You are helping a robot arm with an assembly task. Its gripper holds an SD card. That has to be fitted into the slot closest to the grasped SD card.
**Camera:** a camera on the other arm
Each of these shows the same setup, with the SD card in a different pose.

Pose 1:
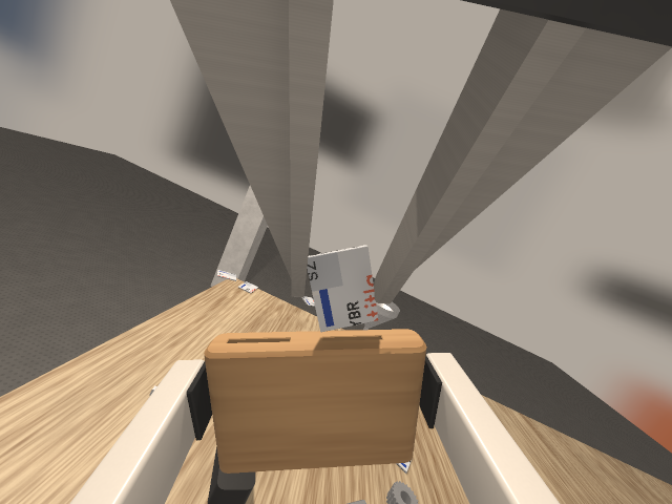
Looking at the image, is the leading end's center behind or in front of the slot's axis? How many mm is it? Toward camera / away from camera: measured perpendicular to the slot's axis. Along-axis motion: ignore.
1.3 mm behind
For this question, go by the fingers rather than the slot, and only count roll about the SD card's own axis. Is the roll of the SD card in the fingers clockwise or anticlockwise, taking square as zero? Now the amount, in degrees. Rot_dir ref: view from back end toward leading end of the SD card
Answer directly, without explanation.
1° anticlockwise
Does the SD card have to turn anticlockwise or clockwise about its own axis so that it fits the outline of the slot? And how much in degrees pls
2° clockwise
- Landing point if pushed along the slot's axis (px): (349, 335)
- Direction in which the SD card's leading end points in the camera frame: [0.17, 0.95, 0.27]

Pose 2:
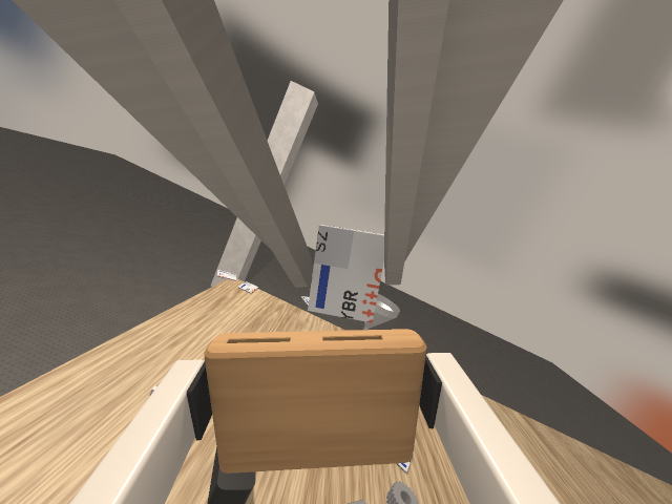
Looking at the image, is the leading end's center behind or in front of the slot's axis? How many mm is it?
7.5 mm in front
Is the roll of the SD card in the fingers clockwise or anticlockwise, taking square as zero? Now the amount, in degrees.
1° anticlockwise
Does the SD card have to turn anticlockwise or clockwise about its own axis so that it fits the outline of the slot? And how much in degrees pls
11° anticlockwise
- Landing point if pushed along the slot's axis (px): (339, 348)
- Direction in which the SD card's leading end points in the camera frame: [-0.15, 0.97, 0.19]

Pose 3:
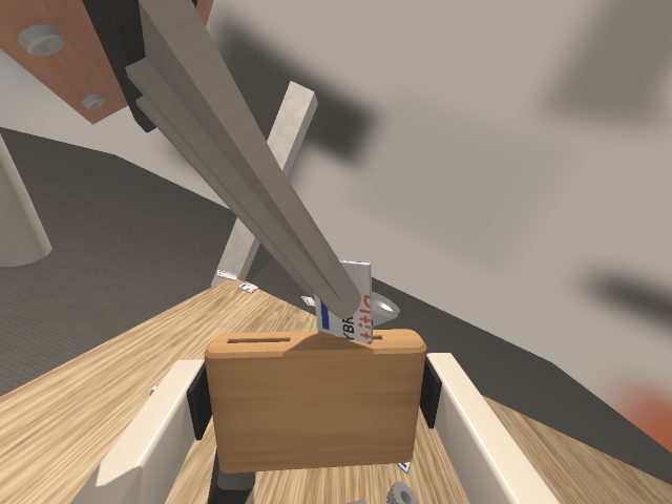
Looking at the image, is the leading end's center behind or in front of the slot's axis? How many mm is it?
1.2 mm in front
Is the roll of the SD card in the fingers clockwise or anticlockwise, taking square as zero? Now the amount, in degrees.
28° anticlockwise
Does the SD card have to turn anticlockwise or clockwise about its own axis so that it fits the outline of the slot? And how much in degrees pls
32° anticlockwise
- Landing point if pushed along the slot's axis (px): (343, 339)
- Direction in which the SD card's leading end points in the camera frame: [0.06, 0.96, 0.26]

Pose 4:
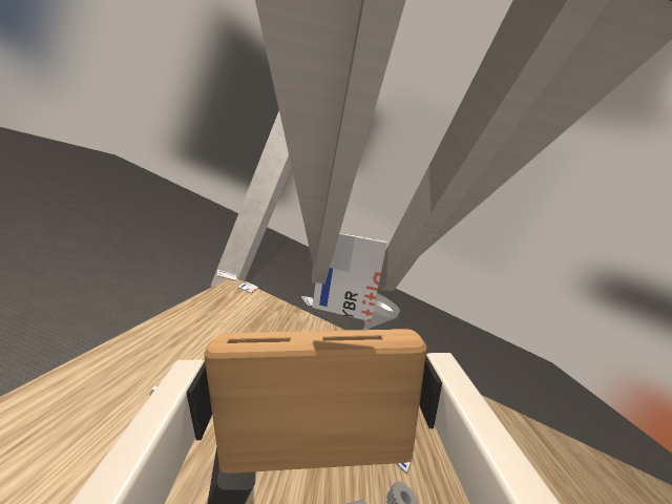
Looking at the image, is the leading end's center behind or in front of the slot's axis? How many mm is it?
0.3 mm behind
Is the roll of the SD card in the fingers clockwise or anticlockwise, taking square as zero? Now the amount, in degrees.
18° clockwise
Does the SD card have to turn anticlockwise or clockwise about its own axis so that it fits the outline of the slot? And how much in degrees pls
16° anticlockwise
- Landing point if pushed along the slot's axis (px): (340, 336)
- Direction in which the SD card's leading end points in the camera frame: [-0.15, 0.96, 0.24]

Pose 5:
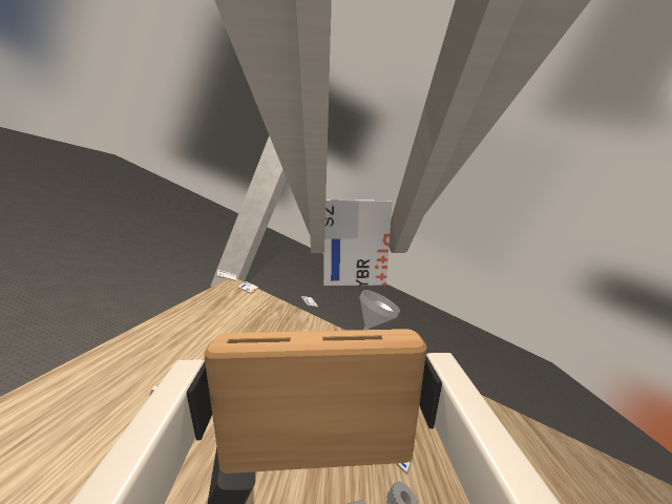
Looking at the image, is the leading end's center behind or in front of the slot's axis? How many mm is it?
0.0 mm
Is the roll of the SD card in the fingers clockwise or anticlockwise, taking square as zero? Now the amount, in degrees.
0°
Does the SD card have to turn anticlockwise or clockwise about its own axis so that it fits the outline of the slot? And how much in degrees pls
0°
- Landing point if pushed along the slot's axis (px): (352, 337)
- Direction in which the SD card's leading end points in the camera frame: [-0.02, 0.97, 0.26]
